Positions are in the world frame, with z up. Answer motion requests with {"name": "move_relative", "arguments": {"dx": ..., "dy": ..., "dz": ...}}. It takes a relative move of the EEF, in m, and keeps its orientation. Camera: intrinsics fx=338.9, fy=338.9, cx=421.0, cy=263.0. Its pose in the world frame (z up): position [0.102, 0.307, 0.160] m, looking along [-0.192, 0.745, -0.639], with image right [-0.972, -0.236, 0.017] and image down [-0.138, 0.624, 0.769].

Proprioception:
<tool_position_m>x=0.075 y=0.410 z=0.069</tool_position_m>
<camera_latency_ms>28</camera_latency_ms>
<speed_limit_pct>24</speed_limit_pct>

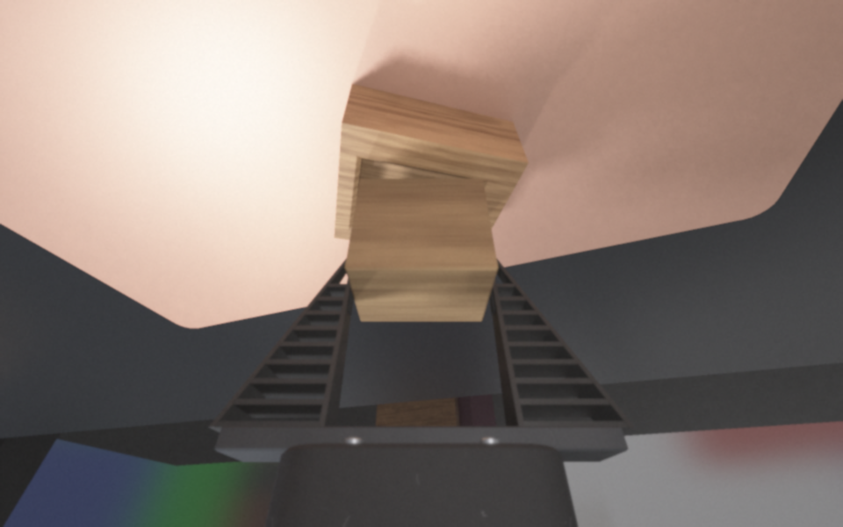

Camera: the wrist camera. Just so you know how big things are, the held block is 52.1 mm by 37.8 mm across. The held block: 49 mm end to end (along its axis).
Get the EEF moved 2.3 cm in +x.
{"name": "move_relative", "arguments": {"dx": 0.023, "dy": 0.000, "dz": 0.000}}
